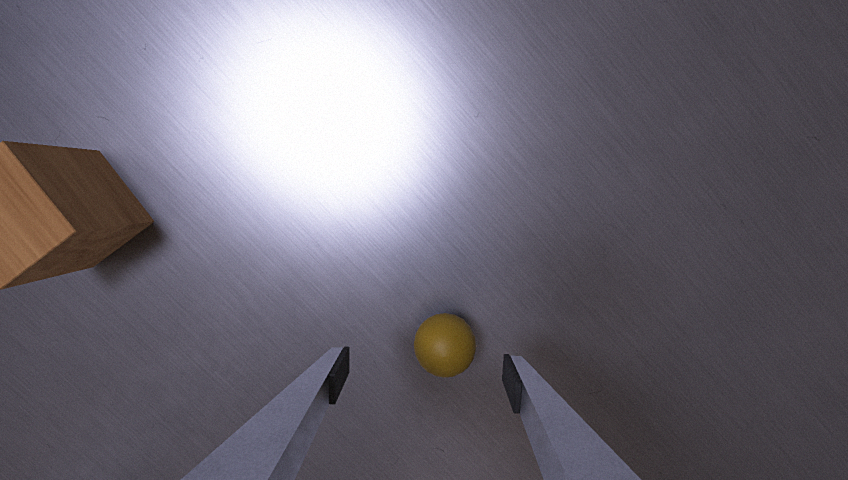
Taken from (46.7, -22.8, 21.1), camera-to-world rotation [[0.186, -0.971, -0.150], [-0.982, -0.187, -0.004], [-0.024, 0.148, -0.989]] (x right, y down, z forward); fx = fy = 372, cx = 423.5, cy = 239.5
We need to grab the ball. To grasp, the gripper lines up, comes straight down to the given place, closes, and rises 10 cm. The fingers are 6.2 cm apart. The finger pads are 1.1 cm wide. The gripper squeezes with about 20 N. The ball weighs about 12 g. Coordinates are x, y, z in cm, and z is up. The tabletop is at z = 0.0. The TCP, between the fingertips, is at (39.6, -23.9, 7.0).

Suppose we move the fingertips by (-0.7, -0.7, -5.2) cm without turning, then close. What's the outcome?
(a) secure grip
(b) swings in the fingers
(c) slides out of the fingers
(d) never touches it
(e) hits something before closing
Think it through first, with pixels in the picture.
Open fingertips: (380, 328) and (493, 334)
Their height above the table: 1.8 cm
Way in: clear.
The fingers overlap it by 1.6 cm from their tips.
Width at the pads: 3.2 cm
Once gripped, the pads press on it about 15° from head-on.
Weight: about 12 g
Center of mass: (444, 344), 0.8 cm horizontally from the middle of where it's gripped
The pads can hold that.
Answer: a

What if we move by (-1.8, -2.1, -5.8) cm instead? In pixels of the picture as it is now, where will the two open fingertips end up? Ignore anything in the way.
(403, 347) and (512, 353)

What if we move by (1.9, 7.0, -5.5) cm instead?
(251, 256) and (364, 261)

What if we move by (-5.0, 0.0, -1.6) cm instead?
(340, 442) and (472, 449)

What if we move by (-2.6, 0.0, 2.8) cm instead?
(320, 467) and (500, 476)

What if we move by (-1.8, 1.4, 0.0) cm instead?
(309, 393) and (459, 400)

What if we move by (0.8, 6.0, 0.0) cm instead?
(207, 313) and (360, 320)
